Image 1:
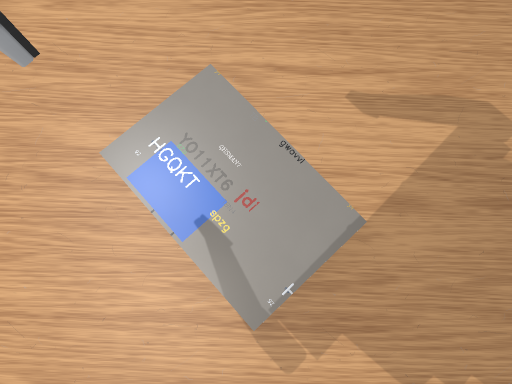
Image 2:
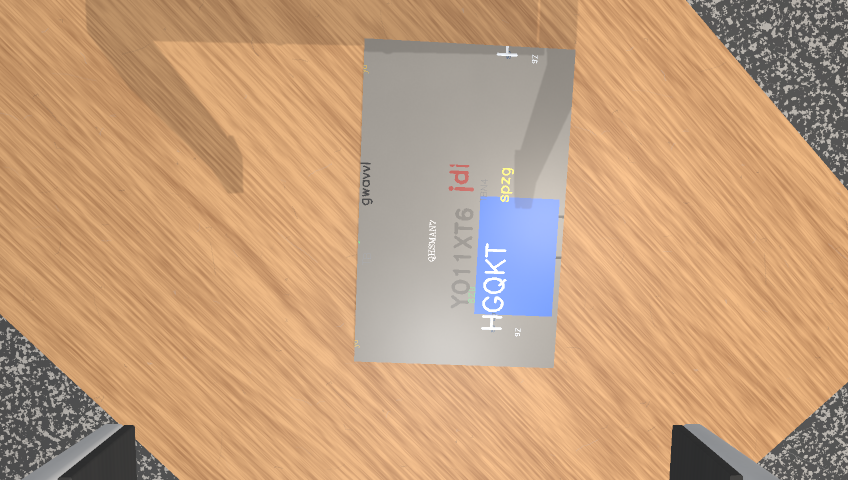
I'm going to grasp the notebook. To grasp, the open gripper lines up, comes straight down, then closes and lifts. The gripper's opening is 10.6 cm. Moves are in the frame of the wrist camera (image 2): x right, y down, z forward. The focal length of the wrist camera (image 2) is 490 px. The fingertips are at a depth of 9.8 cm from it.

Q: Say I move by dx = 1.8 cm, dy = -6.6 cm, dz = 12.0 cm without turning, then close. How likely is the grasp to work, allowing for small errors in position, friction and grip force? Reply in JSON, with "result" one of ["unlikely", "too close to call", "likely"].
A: {"result": "unlikely"}

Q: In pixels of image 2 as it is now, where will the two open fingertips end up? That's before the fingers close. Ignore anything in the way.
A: [336, 188] and [575, 191]

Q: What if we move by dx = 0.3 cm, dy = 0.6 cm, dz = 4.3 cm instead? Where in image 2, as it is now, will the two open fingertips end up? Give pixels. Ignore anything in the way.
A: [237, 413] and [606, 413]

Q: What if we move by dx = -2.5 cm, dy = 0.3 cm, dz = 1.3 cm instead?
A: [58, 446] and [531, 445]
